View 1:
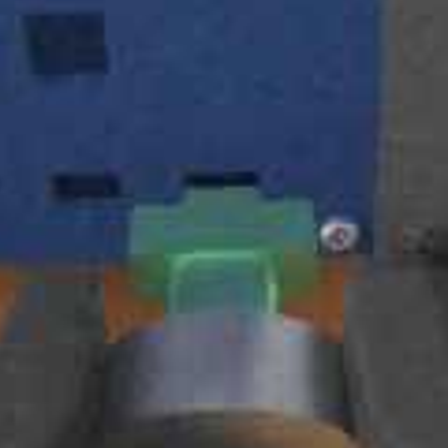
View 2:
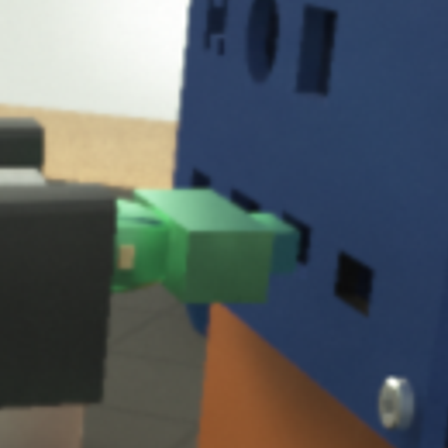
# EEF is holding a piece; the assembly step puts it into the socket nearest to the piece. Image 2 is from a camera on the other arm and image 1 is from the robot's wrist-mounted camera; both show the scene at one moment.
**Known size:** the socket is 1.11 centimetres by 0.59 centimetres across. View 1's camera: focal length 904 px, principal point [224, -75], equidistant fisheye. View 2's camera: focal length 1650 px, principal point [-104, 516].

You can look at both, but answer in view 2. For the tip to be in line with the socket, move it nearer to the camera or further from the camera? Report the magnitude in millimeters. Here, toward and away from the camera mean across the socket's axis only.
Further, 2 mm
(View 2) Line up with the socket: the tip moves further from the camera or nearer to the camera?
Further
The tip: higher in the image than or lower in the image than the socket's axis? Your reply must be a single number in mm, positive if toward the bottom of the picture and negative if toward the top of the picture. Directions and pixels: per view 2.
-5
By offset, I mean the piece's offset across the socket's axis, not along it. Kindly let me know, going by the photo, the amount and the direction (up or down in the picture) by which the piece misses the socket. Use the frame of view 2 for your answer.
Up, 5 mm
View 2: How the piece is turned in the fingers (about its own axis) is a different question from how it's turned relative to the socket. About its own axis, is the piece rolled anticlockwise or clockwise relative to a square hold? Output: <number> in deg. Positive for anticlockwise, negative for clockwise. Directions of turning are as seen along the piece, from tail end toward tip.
+3
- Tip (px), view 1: [223, 201]
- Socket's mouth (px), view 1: [222, 188]
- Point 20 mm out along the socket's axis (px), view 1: [222, 277]
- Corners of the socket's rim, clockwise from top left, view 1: [184, 174], [258, 171], [259, 202], [187, 204]
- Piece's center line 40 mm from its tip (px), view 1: [223, 426]
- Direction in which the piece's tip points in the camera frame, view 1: [0.00, -0.35, 0.94]
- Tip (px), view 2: [283, 243]
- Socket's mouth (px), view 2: [353, 282]
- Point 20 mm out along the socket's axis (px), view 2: [196, 284]
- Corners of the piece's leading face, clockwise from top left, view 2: [271, 215], [299, 232], [295, 272], [267, 253]
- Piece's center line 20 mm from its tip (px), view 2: [122, 244]
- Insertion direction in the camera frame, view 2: [0.99, -0.03, 0.13]
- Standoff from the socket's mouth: 10 mm
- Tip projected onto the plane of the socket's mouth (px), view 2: [360, 242]
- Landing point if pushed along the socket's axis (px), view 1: [223, 161]
